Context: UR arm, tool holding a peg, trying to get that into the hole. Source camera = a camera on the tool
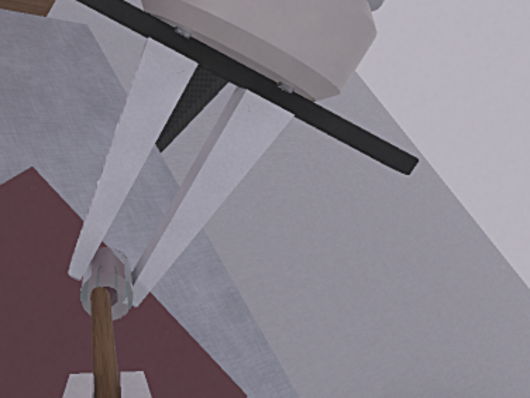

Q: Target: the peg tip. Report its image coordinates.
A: (100, 294)
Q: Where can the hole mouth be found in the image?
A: (106, 296)
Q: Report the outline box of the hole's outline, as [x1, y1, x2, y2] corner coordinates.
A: [95, 286, 118, 307]
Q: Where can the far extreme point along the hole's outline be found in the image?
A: (106, 307)
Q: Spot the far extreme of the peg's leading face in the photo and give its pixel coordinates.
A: (99, 303)
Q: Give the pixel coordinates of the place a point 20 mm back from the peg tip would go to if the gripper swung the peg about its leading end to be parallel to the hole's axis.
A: (98, 325)
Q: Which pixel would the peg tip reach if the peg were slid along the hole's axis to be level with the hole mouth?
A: (100, 283)
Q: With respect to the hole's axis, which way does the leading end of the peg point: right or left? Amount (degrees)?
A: 3 deg left
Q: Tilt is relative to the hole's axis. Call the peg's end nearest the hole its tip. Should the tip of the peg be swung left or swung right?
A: It should be swung right.
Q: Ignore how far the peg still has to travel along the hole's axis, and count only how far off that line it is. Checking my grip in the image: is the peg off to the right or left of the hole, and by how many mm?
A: Left, 2 mm
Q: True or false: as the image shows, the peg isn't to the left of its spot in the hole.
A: False
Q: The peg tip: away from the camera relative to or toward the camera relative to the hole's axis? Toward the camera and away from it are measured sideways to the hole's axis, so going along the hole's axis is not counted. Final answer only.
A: toward
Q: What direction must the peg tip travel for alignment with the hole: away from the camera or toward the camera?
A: away
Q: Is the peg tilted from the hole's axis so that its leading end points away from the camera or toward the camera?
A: toward
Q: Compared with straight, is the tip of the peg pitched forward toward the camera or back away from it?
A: The tip is pitched forward toward the camera.
